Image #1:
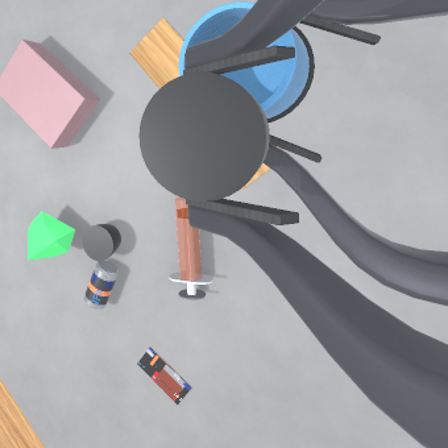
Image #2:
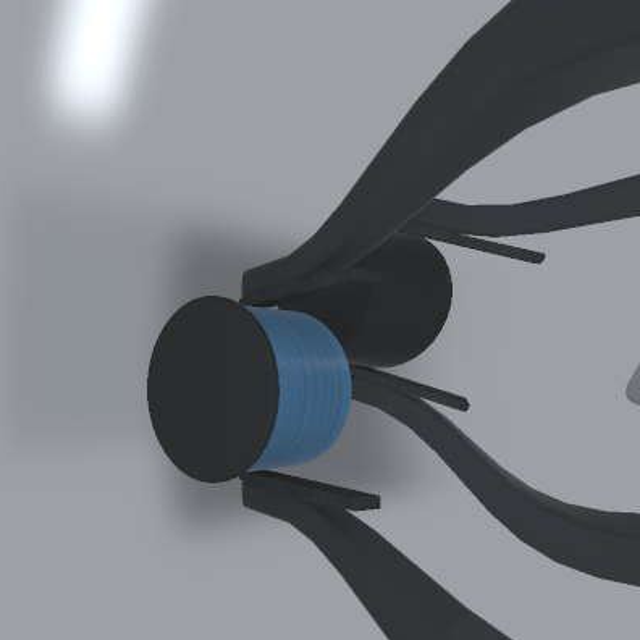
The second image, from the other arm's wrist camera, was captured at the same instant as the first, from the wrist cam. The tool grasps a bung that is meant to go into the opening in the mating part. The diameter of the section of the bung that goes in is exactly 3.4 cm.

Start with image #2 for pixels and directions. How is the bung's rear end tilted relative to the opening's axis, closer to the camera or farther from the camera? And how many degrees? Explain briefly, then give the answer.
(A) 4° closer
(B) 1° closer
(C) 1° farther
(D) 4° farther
Leading end at (320, 292)
20 mm back along its center line: (373, 299)
If it were straight, that would be at (368, 299)
The difference has a component of 5.3 px closer to the camera
At about 3.52 px/mm, that's 5.3 / 3.52 = 1.5 mm
Its rear end leans asin(1.5 / 20) = 4° that way, so its leading end points farther from the camera
So: A

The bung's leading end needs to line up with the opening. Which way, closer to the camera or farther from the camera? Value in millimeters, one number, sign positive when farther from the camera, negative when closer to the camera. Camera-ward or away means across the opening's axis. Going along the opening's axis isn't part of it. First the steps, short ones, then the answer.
Image #2: leading end at (320, 292), opening at (282, 388)
Image #1: leading end at (220, 134), opening at (232, 60)
Let g be the gap along the axis, d the offset away from image #2's camera, and s the offset downward in image #2
s ≈ -24.4 mm
In image #2 it looks 9.3 mm out along the axis: 0.64 g - 0.76 d - 0.1 s = 9.3
In image #1 it looks -7.3 mm out along the axis: 0.33 g + 0.92 d + 0.2 s = -7.3
Solving: g = 5.3 mm, d = -4.5 mm
So: +4.5

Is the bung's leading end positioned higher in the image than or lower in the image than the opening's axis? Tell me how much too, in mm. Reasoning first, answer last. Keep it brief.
Leading end at (320, 292), opening at (282, 388)
Gap along the axis ≈ 5.1 mm
Pushed straight in, it lands at (307, 290)
Its miss has a component of 99.2 px up in the image
Scale that way ≈ 4.07 px/mm
Offset = 99.2 / 4.07 = 24.4 mm
So: 24.4 mm higher
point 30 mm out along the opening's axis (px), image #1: (198, 45)
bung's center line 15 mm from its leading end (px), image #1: (207, 136)
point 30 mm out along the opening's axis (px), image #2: (353, 388)
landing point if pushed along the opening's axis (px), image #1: (225, 134)

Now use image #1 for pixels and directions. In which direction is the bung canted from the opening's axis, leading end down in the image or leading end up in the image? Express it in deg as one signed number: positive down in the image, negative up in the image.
0
